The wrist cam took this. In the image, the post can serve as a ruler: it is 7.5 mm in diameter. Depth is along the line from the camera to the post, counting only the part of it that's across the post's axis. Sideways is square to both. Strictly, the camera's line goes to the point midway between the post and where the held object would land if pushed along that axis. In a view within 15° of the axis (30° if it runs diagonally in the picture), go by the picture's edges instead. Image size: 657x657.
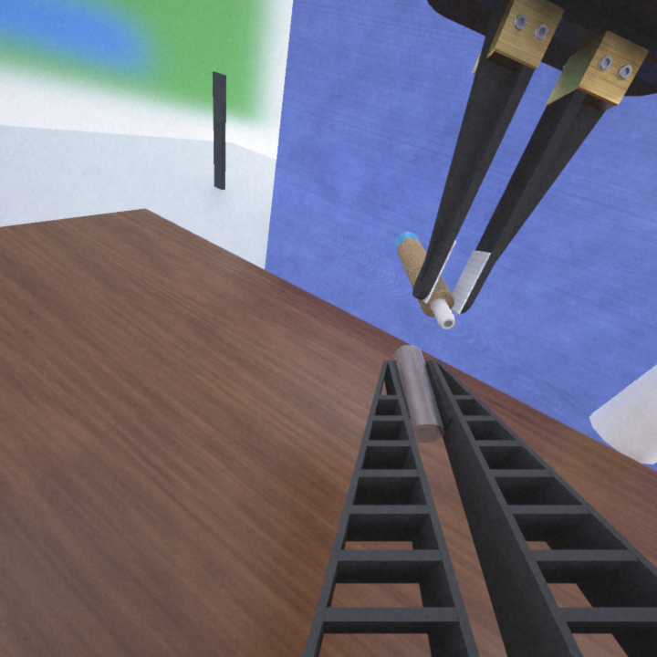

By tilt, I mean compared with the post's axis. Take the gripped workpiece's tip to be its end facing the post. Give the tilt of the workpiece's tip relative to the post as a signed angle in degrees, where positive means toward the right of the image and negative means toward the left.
+2°
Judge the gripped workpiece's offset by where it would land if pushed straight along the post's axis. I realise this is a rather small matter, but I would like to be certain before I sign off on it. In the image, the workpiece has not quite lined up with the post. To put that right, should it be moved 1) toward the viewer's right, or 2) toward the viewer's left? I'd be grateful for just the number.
1
